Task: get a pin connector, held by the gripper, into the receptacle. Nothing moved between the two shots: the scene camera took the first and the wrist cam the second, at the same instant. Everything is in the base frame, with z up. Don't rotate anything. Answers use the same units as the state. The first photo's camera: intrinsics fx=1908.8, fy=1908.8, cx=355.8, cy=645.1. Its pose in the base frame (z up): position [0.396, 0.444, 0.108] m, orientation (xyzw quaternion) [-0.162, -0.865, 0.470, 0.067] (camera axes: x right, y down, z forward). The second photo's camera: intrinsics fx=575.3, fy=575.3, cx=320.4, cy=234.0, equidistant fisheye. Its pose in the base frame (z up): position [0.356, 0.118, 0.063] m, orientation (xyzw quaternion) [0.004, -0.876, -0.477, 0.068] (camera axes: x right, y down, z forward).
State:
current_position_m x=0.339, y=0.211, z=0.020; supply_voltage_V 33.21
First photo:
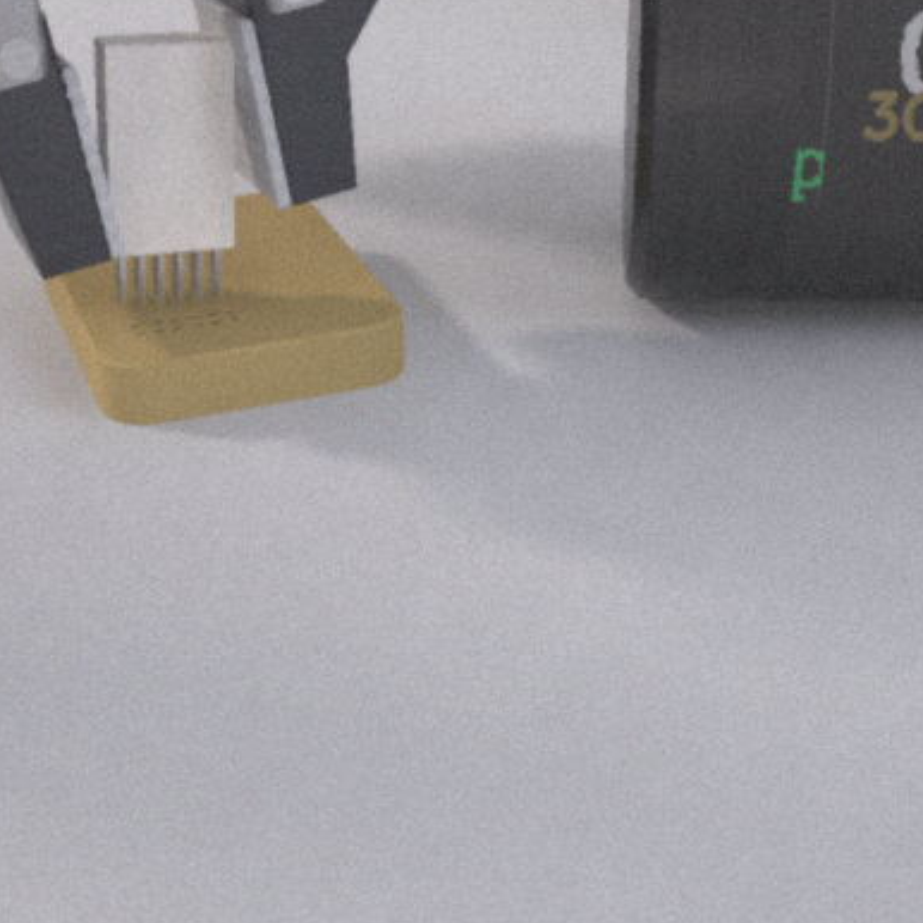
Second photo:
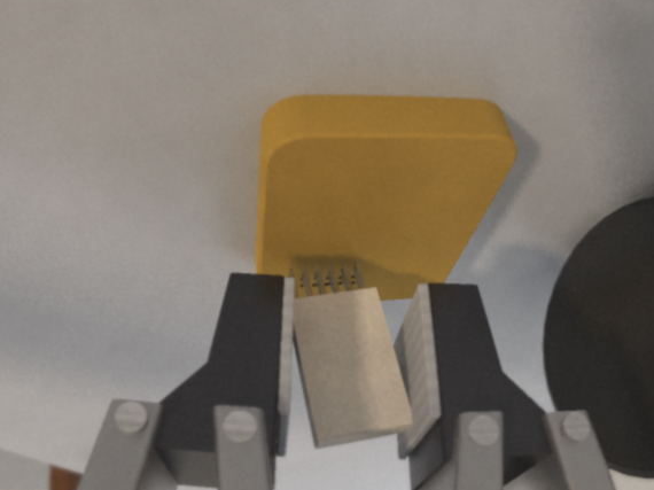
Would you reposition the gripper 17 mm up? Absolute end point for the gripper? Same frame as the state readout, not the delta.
x=0.339, y=0.211, z=0.037

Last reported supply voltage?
33.21 V
